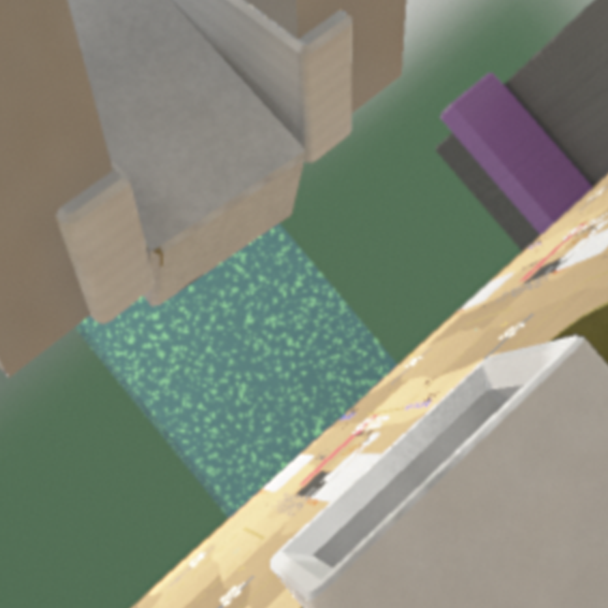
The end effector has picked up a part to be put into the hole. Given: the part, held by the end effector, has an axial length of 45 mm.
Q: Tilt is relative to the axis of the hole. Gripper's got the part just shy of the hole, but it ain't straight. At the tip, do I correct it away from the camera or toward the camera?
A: Away
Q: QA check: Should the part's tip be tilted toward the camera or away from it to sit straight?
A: The tip should be tilted 14° away from the camera.
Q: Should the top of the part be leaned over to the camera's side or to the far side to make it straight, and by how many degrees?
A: To the camera's side, 14 degrees.
